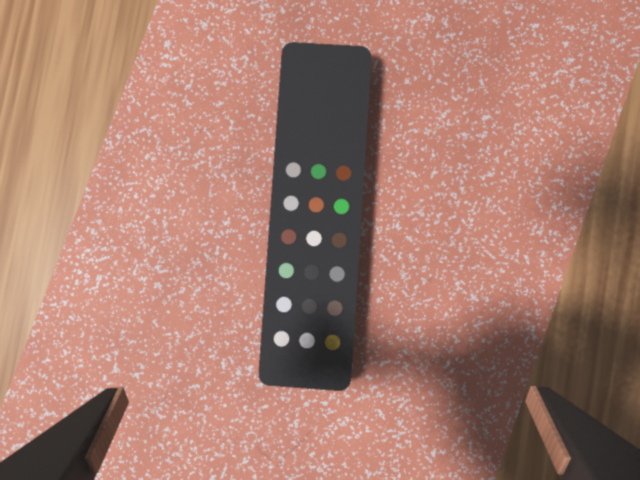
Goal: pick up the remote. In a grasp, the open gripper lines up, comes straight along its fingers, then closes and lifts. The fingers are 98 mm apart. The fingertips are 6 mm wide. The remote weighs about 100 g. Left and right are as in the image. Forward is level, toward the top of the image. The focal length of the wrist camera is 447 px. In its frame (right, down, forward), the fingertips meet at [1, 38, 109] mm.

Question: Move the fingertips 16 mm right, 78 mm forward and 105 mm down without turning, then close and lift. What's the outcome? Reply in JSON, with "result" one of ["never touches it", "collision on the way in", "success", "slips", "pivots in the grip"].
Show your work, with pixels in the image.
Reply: Open fingertips: [259, 168] and [461, 166]
Their height above the table: 13 mm
Way in: clear.
The fingers overlap it by 8 mm from their tips.
Width at the pads: 45 mm
Once gripped, the pads press on it about 15° from head-on.
Weight: about 100 g
Center of mass: [316, 215]
The pads can hold that.
Answer: {"result": "success"}
